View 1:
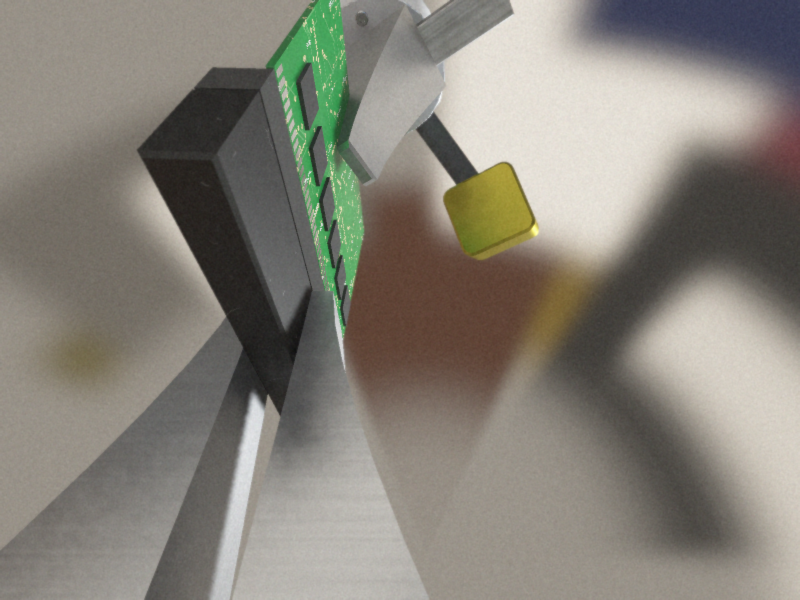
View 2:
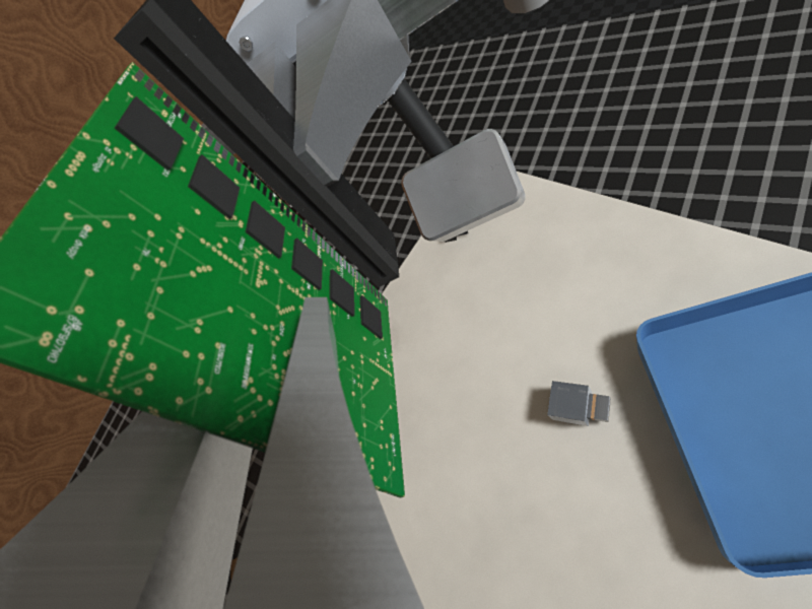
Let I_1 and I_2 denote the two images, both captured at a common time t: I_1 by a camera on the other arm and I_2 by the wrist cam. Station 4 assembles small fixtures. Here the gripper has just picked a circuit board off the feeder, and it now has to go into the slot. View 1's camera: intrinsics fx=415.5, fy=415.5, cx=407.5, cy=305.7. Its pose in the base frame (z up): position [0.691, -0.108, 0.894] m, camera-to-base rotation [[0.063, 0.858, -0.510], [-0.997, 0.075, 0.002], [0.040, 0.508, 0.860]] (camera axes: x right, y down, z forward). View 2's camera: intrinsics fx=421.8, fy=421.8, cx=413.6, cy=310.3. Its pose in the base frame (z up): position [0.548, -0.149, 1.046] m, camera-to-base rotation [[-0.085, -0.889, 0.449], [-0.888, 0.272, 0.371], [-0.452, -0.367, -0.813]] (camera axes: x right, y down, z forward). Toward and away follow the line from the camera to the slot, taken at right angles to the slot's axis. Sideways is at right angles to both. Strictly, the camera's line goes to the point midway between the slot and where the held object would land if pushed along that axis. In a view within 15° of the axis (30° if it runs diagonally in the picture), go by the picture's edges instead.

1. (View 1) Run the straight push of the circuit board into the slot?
Yes. It's lined up and straight, so guide it straight in.
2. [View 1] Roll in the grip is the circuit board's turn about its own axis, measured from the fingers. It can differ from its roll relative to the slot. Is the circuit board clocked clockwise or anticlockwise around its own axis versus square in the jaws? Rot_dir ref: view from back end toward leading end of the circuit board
anticlockwise
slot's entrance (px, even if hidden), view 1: (305, 289)
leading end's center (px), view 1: (314, 257)
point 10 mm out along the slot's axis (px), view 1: (314, 259)
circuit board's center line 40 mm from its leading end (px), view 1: (340, 170)
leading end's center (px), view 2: (293, 215)
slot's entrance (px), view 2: (295, 190)
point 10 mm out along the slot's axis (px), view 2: (293, 213)
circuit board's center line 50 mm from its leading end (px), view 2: (276, 378)
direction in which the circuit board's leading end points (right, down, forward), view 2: [-0.11, -0.78, 0.62]
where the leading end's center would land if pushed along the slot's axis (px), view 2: (295, 190)
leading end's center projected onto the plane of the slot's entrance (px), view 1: (305, 289)
